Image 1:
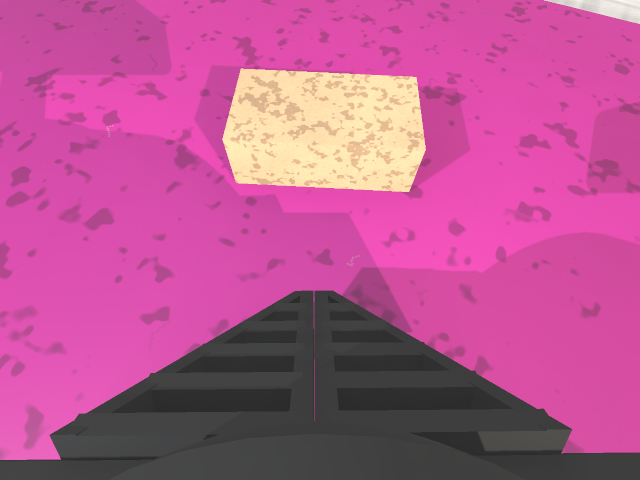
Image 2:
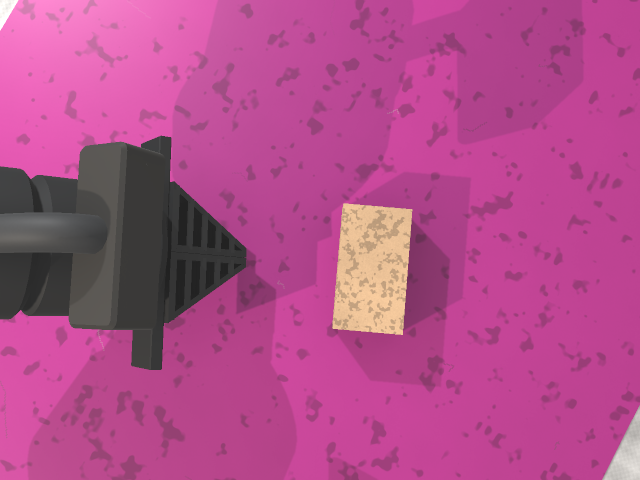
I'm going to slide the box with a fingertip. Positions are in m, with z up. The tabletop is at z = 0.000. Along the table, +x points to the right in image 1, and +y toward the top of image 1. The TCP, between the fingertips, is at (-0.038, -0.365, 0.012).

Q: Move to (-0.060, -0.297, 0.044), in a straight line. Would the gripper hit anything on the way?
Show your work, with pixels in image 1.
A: Path of the gripper's tip: (314, 313) to (233, 29)
Height above the table: 0.012 m to 0.044 m
Nothing is in the way.
Answer: No.

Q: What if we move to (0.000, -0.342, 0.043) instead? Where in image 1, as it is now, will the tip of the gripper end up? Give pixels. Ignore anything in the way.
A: (494, 163)

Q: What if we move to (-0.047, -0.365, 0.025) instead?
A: (272, 294)
